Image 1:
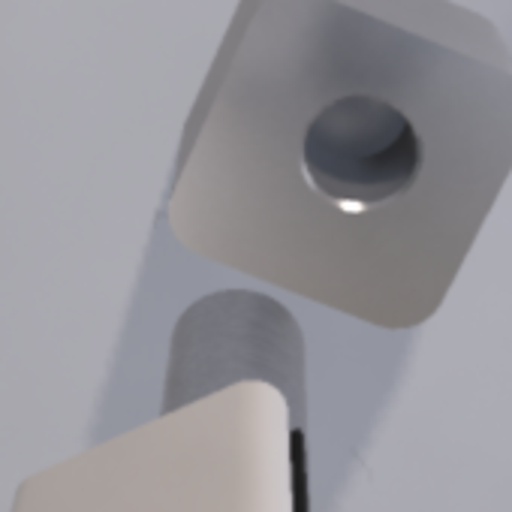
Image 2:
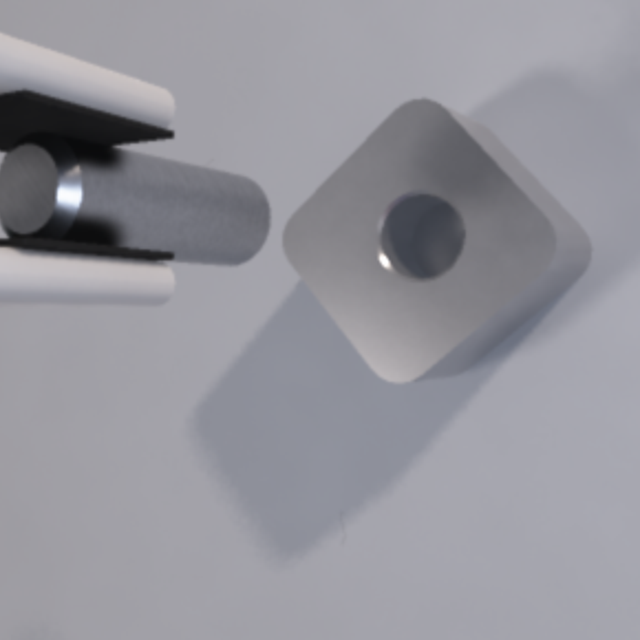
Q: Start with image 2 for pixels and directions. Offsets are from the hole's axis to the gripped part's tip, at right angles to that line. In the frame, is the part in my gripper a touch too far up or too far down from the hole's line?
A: down
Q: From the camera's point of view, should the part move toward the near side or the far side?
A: Toward the near side.
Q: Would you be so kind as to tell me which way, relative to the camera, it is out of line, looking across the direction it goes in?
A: Away from the camera
